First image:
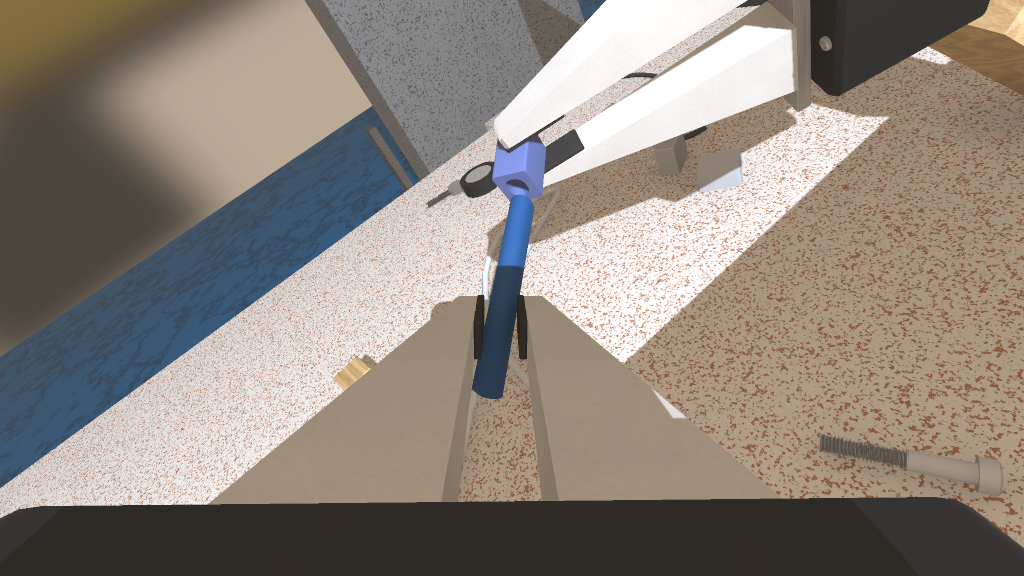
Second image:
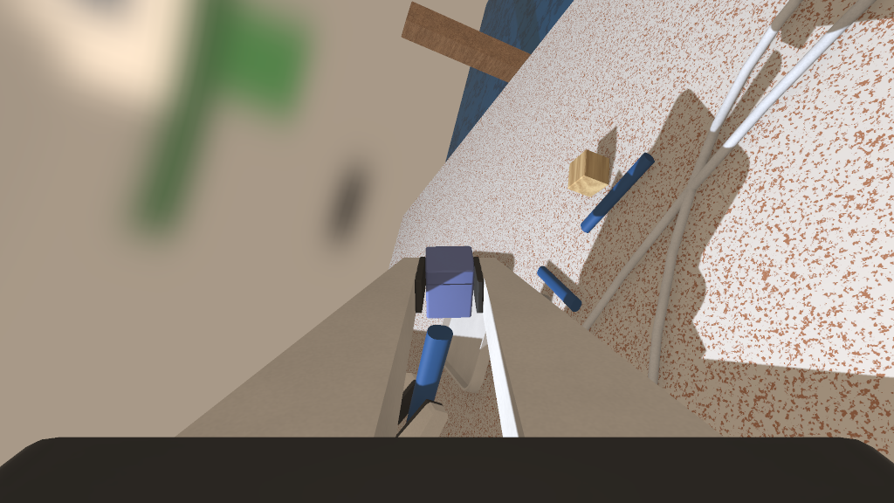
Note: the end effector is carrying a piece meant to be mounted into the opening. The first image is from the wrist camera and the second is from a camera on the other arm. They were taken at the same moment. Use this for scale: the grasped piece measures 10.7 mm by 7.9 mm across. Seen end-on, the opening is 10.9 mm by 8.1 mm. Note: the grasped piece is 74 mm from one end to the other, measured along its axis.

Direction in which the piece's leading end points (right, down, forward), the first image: [0.15, -0.83, 0.54]
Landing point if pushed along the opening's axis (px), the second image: [440, 313]
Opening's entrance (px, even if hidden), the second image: [448, 304]
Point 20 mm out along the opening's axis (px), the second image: [447, 336]
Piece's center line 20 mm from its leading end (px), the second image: [432, 363]
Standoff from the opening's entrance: 11.2 mm
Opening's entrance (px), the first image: [517, 187]
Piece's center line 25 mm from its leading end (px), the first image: [512, 257]
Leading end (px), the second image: [440, 332]
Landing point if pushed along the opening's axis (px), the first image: [525, 180]
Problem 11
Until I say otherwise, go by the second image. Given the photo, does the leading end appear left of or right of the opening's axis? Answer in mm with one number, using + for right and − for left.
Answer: -3.0
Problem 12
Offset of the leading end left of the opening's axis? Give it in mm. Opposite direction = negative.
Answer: 3.0
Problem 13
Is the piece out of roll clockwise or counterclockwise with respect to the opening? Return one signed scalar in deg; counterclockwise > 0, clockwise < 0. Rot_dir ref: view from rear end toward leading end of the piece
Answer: -1
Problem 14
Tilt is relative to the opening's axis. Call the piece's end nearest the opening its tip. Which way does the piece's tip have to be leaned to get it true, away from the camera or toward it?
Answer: Toward
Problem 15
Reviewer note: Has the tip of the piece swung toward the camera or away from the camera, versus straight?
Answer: The tip has swung 2° away from the camera.
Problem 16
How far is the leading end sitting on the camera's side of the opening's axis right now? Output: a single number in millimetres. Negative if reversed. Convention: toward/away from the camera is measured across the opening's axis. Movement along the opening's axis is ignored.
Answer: 5.0
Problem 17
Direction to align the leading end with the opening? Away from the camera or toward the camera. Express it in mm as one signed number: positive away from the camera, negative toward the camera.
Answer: 5.0
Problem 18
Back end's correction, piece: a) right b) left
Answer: a
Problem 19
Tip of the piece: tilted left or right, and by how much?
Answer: Right by 9°
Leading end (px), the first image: [522, 204]
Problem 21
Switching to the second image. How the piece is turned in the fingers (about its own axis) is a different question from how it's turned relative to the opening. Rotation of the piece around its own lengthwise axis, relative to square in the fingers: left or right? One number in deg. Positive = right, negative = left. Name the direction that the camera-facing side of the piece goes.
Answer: -26
